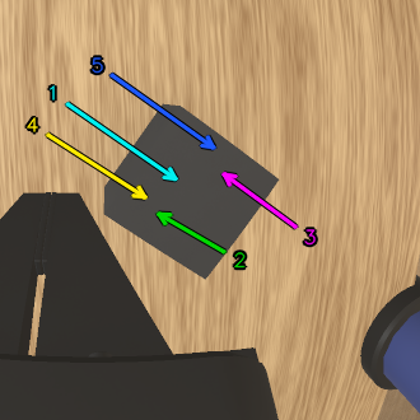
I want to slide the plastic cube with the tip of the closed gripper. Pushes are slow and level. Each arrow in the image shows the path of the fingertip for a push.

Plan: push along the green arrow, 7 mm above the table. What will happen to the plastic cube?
It slides, and turns clockwise by about 35° (seen from above).
